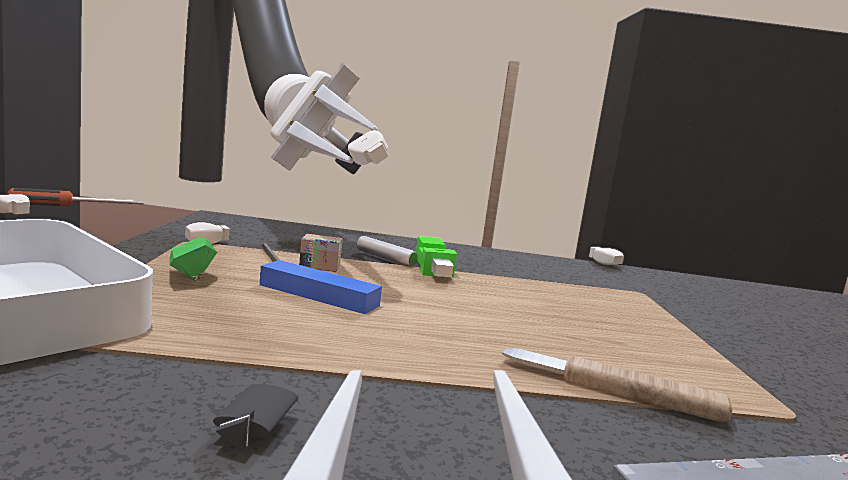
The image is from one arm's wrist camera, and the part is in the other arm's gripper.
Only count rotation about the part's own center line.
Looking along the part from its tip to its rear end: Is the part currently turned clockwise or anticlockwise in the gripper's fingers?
clockwise
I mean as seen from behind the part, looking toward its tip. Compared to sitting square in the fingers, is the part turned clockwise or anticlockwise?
anticlockwise
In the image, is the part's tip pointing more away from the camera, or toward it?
toward
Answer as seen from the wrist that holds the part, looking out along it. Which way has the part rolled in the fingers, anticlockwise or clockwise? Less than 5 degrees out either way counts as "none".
anticlockwise
